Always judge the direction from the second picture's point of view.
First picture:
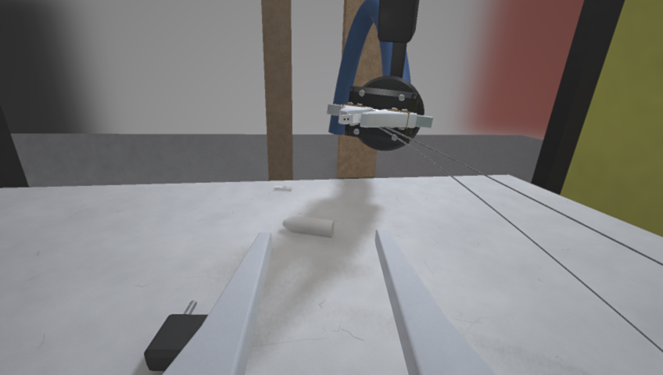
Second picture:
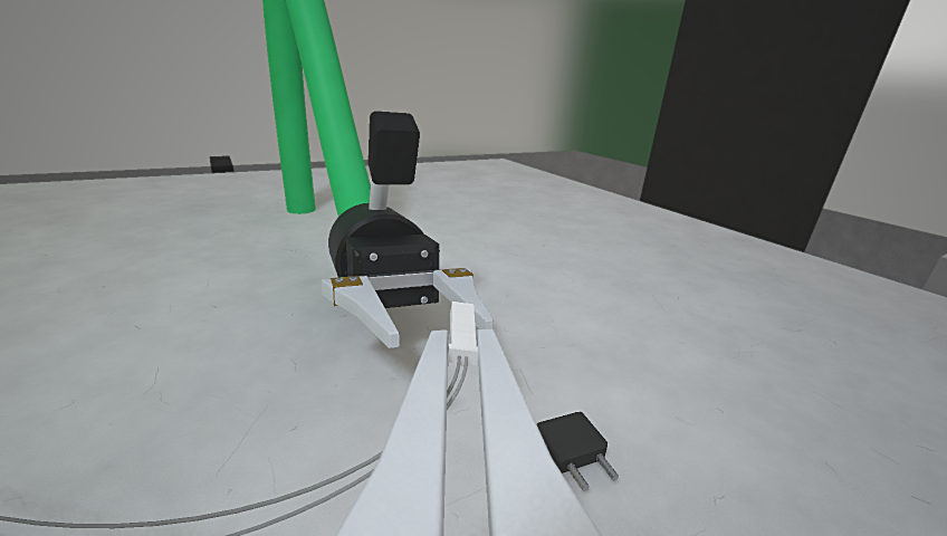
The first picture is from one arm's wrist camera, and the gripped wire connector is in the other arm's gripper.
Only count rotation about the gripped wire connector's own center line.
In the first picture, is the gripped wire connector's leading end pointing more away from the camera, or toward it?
toward
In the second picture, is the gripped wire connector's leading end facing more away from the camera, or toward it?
away
